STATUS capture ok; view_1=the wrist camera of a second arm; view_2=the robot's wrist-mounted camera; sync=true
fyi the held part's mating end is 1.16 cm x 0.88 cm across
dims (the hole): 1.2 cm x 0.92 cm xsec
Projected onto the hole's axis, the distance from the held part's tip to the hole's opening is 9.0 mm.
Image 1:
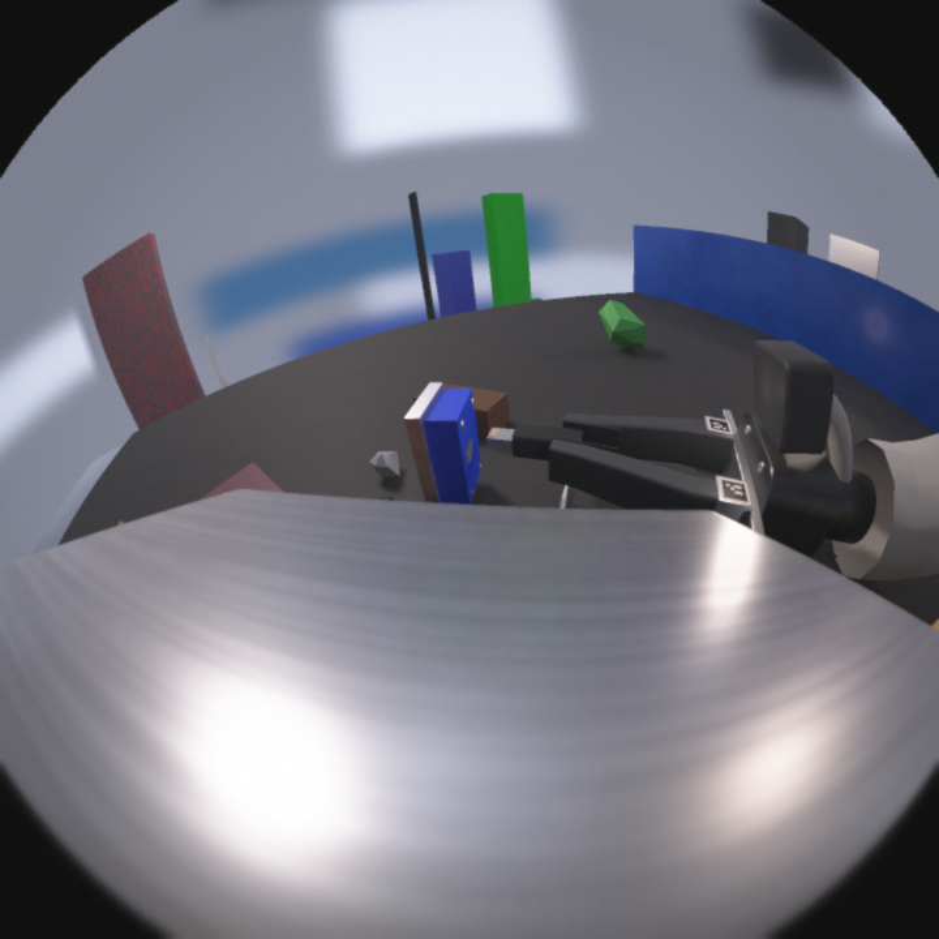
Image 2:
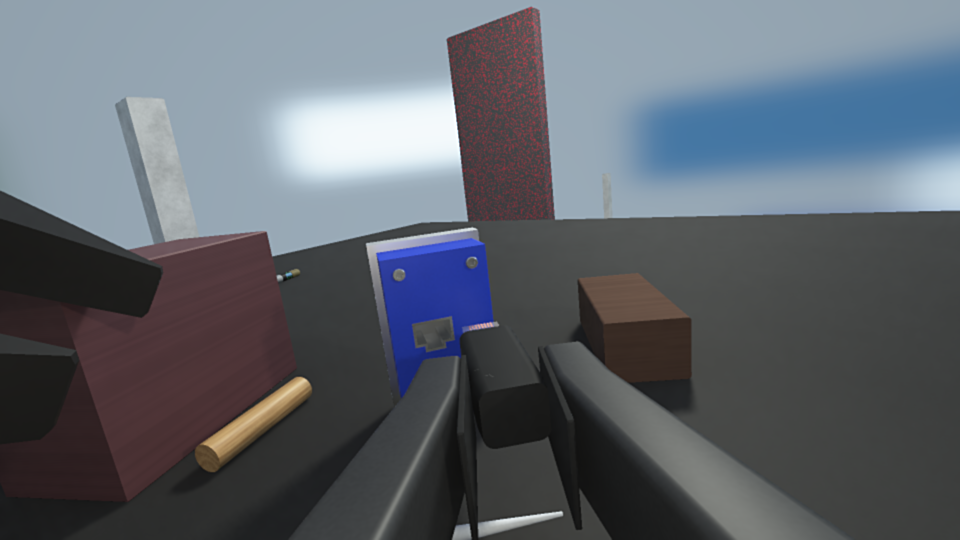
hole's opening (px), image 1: (469, 450)
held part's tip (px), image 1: (489, 437)
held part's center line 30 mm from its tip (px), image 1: (541, 442)
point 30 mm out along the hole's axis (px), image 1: (524, 452)
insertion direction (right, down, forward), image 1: [-0.97, -0.04, 0.23]
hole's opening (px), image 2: (433, 332)
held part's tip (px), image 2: (480, 333)
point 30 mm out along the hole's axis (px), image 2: (453, 366)
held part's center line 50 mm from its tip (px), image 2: (513, 411)
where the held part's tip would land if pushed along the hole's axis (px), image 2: (473, 325)
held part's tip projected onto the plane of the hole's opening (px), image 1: (474, 437)
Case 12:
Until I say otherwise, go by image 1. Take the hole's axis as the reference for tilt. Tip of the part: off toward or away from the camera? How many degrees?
Away, 7°
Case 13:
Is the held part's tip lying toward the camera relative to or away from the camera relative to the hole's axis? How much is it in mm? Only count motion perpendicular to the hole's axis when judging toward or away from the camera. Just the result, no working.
away, 11.9 mm
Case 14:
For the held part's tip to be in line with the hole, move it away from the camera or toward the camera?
toward
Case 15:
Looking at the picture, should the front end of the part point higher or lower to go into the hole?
lower
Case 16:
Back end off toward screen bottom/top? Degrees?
Toward screen bottom, 4°
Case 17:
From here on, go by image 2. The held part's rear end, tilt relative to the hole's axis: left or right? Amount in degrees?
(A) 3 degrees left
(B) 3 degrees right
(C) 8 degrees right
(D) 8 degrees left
D
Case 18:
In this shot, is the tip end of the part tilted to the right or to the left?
It's tilted to the right.
